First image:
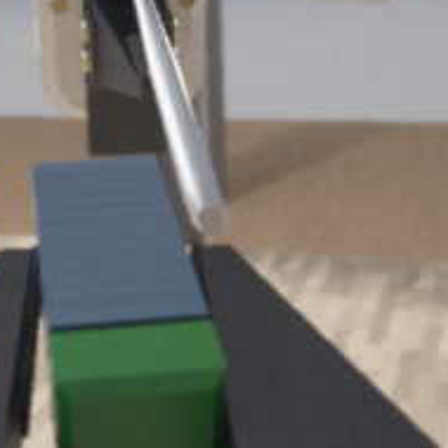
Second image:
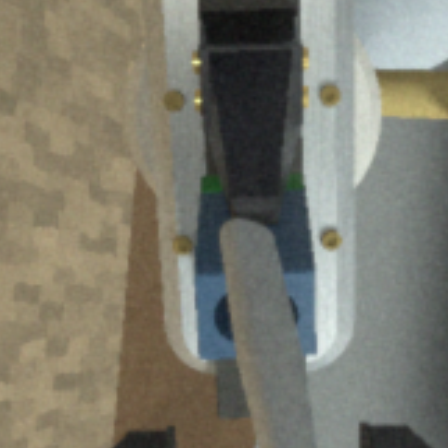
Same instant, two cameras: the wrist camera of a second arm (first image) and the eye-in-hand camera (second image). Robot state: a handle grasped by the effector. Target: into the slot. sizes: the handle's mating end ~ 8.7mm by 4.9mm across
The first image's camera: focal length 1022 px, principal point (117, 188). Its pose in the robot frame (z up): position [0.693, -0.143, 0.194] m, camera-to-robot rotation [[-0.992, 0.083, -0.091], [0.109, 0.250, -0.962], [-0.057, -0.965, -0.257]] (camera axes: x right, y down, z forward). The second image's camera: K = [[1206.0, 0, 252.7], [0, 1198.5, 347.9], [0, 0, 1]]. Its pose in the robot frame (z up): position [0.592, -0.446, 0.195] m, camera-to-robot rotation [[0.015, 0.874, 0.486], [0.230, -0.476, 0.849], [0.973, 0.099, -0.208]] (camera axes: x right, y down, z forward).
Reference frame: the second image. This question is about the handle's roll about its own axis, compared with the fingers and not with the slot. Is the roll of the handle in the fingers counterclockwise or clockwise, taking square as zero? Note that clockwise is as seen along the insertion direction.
Clockwise

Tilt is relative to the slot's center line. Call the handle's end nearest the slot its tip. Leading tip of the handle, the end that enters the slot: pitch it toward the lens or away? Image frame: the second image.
Toward the lens

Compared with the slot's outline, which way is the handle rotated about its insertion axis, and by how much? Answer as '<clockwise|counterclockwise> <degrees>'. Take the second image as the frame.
clockwise 19

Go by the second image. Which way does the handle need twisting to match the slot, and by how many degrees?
Counterclockwise, 19°

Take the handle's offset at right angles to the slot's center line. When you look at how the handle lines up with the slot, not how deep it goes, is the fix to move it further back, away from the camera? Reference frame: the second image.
Yes

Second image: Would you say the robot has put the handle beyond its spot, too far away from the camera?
No

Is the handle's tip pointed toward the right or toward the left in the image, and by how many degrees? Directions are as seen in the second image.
Toward the left, 4°

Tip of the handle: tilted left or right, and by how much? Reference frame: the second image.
Left by 4°
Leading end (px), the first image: (210, 222)
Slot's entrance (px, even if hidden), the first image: (95, 224)
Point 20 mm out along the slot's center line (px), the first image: (81, 158)
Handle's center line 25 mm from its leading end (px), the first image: (183, 133)
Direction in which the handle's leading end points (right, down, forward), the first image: [0.09, 0.53, -0.84]
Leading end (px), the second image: (245, 228)
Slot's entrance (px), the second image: (256, 316)
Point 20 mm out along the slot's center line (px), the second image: (257, 377)
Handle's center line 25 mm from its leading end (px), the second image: (257, 294)
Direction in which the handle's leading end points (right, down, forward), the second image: [-0.08, -0.46, 0.89]
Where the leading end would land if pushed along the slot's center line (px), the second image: (245, 227)
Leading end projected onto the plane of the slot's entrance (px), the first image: (211, 223)
